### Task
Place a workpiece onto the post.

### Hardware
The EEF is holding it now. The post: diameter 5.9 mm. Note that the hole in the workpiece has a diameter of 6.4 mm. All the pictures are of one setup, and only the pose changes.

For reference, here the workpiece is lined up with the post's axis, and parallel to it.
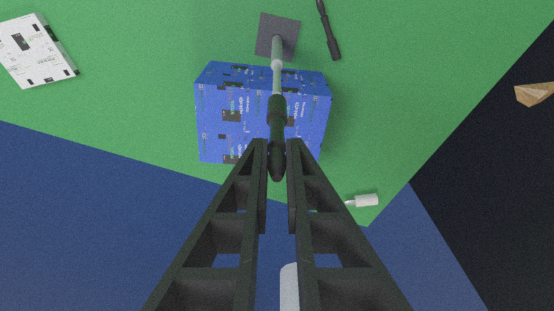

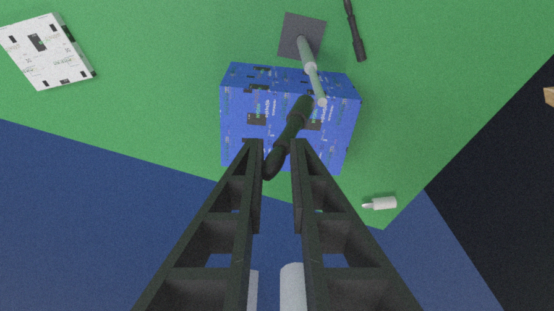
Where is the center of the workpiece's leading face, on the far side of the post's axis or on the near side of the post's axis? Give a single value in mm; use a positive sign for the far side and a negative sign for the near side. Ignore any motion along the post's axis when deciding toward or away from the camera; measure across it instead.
-3.3
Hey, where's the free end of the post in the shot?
(322, 102)

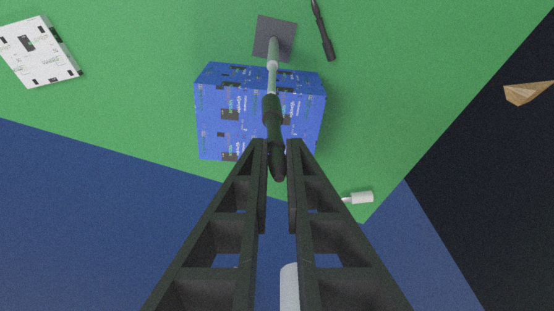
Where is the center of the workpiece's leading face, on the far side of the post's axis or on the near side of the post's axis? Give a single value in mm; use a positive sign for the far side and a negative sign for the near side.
-4.0
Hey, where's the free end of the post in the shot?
(271, 95)

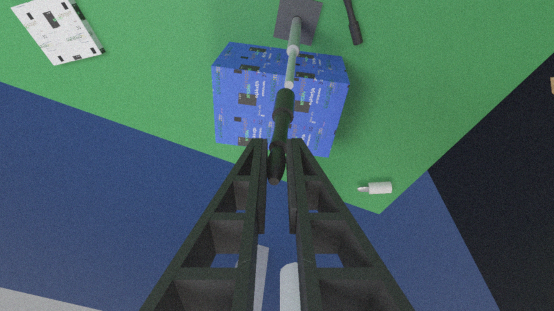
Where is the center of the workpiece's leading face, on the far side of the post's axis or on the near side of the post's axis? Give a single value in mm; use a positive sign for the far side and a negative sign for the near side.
0.1
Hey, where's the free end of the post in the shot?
(288, 85)

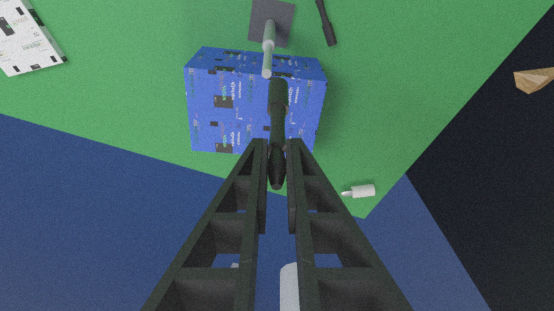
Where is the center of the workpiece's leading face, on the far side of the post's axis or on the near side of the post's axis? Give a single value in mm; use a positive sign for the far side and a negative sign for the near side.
2.9
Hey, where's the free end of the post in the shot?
(266, 73)

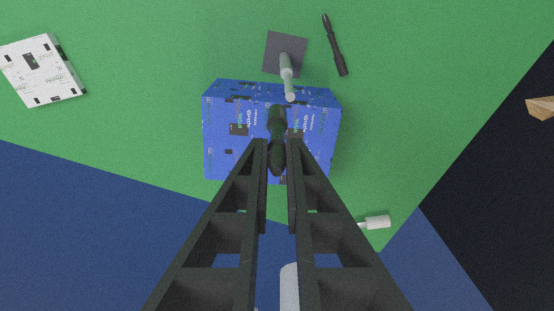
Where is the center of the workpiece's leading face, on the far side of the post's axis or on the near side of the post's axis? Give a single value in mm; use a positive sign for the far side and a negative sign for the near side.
8.5
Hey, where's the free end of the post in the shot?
(290, 97)

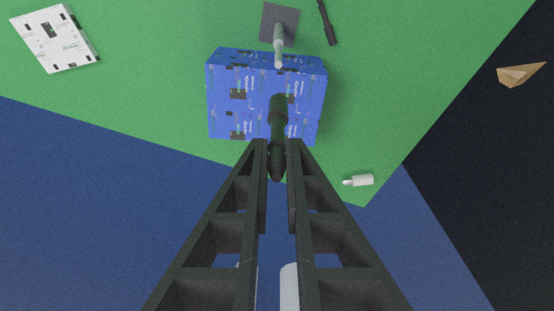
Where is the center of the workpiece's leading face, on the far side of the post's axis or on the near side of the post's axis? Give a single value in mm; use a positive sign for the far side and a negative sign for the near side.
6.8
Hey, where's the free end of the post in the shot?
(278, 64)

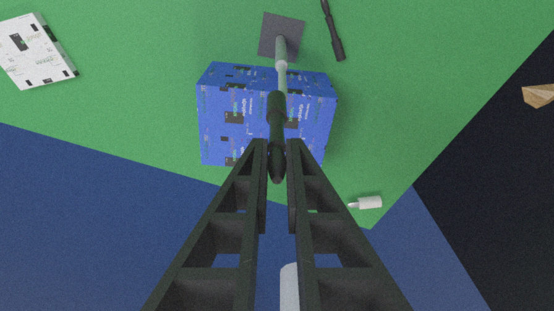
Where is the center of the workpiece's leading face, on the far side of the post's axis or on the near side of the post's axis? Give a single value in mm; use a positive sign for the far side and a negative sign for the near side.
-1.4
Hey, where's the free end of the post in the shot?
(283, 98)
